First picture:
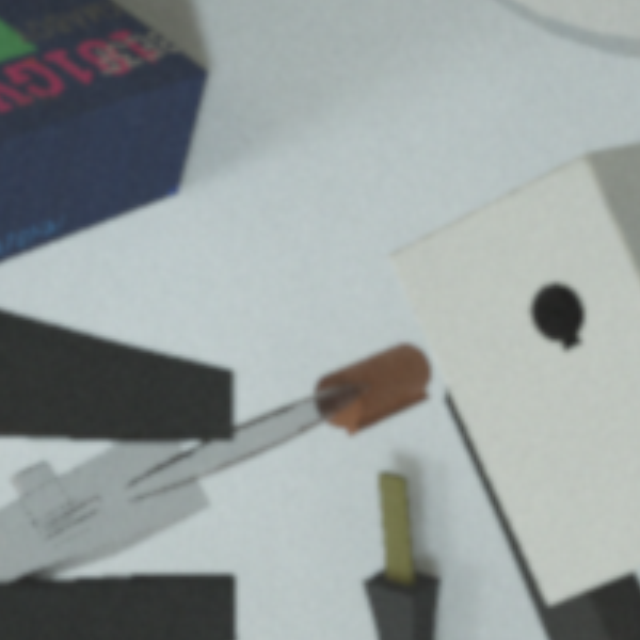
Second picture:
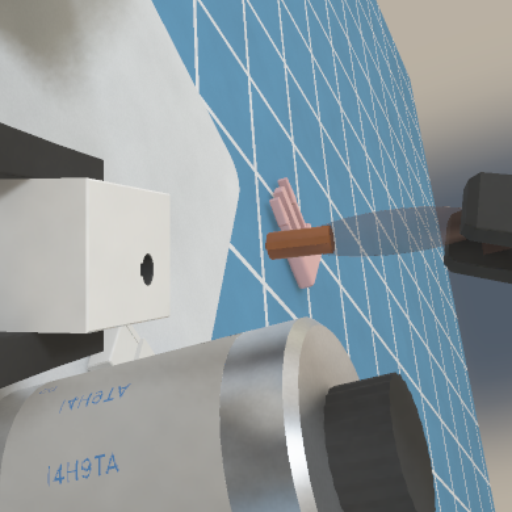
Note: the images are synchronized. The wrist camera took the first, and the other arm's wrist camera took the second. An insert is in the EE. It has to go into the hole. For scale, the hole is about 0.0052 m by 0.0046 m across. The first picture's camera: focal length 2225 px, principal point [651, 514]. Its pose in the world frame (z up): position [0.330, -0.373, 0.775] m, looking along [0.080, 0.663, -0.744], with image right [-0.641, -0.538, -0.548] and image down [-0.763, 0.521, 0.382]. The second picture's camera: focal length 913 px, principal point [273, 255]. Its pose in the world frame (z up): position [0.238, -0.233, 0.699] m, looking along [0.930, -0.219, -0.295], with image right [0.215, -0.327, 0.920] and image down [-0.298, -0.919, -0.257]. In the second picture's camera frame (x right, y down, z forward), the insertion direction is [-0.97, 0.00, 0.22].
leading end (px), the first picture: [409, 368]
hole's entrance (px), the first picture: [557, 312]
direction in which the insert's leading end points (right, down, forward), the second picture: [-0.96, 0.11, 0.26]
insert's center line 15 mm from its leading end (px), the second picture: [370, 234]
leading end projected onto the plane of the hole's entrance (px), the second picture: [148, 246]
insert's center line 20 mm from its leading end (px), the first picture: [243, 442]
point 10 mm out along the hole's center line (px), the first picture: [502, 331]
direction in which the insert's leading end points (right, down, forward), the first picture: [0.46, -0.30, 0.84]
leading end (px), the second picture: [269, 246]

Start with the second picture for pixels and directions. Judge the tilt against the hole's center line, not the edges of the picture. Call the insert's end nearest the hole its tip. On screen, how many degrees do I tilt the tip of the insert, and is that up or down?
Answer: 6°, up

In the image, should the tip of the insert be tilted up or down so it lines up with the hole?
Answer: up
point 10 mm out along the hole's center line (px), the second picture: [211, 269]

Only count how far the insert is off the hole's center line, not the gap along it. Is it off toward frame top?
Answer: Yes

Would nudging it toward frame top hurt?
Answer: Yes
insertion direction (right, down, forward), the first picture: [0.38, -0.23, 0.90]
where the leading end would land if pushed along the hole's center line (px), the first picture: [522, 328]
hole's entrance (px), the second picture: [148, 269]
